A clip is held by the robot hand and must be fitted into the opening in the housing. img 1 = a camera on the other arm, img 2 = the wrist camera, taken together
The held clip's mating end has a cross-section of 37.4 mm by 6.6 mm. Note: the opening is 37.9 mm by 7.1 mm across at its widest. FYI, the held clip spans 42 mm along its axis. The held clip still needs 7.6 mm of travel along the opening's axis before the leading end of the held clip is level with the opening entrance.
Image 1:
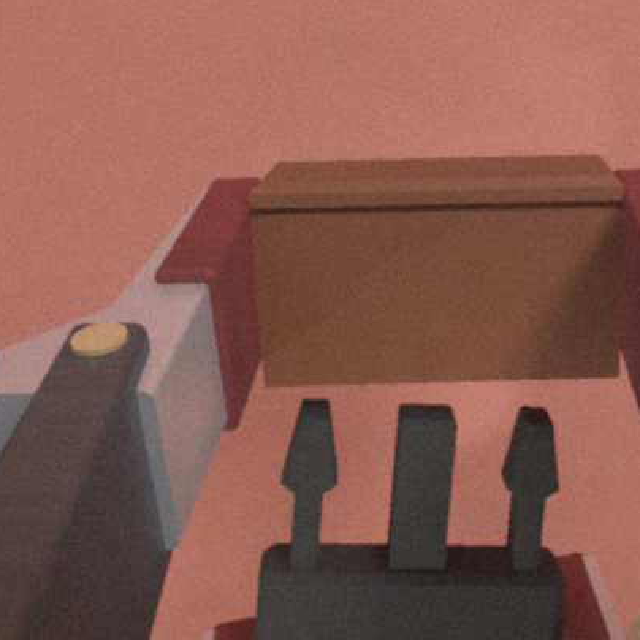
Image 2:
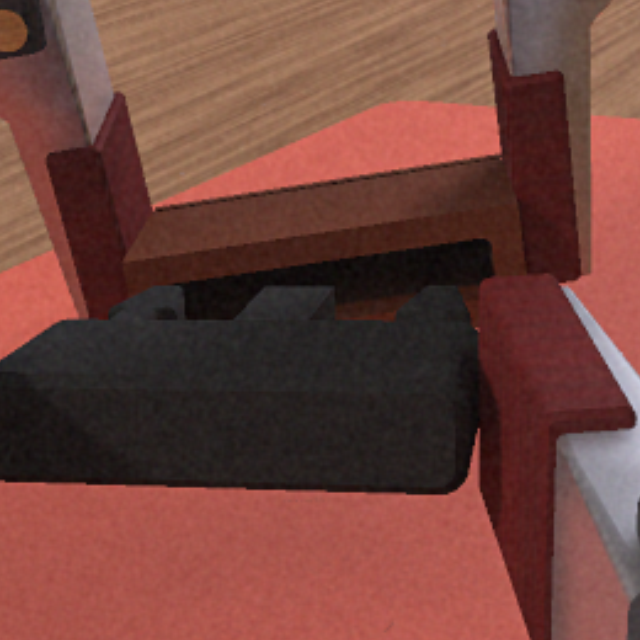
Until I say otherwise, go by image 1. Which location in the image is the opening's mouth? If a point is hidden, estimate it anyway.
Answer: (442, 358)

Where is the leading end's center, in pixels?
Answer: (427, 411)

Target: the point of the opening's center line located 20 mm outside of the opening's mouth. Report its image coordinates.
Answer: (446, 492)

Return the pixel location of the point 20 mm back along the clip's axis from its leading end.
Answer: (415, 551)

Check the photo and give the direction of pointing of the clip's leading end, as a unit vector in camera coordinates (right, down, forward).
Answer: [0.09, -0.99, -0.12]

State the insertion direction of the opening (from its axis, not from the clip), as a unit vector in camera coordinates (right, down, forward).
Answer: [-0.02, -0.97, -0.23]

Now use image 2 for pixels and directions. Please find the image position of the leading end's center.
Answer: (302, 315)

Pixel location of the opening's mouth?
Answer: (325, 291)

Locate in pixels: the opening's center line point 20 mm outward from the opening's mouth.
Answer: (317, 353)

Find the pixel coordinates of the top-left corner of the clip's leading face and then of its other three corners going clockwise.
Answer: (150, 285), (459, 285), (459, 345), (154, 343)

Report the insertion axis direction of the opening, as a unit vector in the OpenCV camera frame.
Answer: [0.08, -0.35, 0.94]

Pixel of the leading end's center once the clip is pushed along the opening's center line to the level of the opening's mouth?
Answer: (306, 293)

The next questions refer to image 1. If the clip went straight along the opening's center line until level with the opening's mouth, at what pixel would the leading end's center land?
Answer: (425, 359)

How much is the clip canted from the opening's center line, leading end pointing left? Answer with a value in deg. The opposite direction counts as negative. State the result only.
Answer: -7

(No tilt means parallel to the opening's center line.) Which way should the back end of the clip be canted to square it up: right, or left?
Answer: It should be canted right.

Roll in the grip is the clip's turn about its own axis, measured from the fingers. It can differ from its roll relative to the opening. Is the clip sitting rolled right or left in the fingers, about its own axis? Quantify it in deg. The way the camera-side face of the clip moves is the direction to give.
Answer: 1 degree right

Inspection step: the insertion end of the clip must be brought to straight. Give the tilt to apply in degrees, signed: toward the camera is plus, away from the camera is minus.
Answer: 6°

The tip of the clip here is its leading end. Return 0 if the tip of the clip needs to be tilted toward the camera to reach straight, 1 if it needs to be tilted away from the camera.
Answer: 0

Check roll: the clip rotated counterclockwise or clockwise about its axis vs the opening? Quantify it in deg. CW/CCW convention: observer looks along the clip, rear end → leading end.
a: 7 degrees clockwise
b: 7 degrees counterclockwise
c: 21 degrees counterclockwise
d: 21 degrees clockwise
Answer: a

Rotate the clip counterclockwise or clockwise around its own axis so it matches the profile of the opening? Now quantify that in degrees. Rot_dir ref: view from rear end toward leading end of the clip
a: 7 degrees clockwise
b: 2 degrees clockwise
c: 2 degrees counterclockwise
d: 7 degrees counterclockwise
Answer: d

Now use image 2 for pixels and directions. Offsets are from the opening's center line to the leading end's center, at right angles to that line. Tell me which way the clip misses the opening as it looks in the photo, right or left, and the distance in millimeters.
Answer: Left, 2.2 millimeters

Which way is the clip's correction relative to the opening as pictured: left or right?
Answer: Right
